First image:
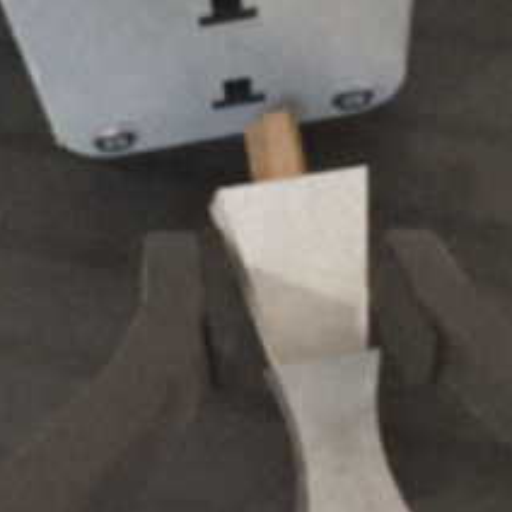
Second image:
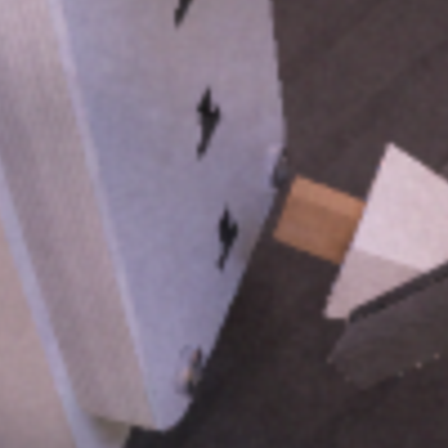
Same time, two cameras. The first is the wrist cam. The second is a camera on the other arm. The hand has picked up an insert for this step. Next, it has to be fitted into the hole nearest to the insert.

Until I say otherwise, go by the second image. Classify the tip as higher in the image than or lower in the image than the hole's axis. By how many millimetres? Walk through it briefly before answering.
Tip at [286, 202], hole at [226, 234]
Gap along the axis ≈ 5.0 mm
Pushed straight in, it lands at [231, 191]
Its miss has a component of 43.1 px up in the image
Scale that way ≈ 11.48 px/mm
Offset = 43.1 / 11.48 = 3.8 mm
=> 3.8 mm higher
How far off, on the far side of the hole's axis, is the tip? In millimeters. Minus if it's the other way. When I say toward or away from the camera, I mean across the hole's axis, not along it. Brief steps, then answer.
The second image: tip at [286, 202], hole at [226, 234]
The first image: tip at [271, 118], hole at [237, 92]
Let g be the gap along the axis, d the offset away from the second image's camera, and s the offset downward in the second image
s ≈ -3.8 mm
In the second image it looks 4.6 mm out along the axis: 0.96 g + 0.29 d = 4.6
In the first image it looks 2.6 mm across the axis (right is positive): 0.58 d - 0.82 s = 2.6
Solving: g = 5.1 mm, d = -0.9 mm
=> -0.9
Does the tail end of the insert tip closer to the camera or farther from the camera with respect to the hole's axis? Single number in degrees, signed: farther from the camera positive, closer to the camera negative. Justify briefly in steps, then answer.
If it were straight, the insert would be seen about 75° from end-on
It's seen about 89° from end-on
Its tail end leans 89 - 75 = 14° farther from the camera, so its tip points closer to the camera
=> 14
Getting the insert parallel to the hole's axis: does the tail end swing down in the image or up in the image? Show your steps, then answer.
Tip at [286, 202]
10 mm back along its center line: [395, 244]
If it were straight, that would be at [398, 223]
The difference has a component of 20.4 px down in the image
At about 11.7 px/mm, that's 20.4 / 11.7 = 1.7 mm
Its tail end leans asin(1.7 / 10) = 10° that way, so its tip points up in the image
=> Up
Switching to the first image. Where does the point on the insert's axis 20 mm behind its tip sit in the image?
[315, 341]
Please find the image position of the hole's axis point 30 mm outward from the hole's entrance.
[299, 403]
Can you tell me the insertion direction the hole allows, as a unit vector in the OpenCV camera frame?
[-0.14, -0.83, 0.54]
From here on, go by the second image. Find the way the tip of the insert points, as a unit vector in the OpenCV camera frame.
[-0.93, -0.36, -0.02]
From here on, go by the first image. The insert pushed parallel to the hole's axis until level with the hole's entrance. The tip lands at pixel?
[261, 71]
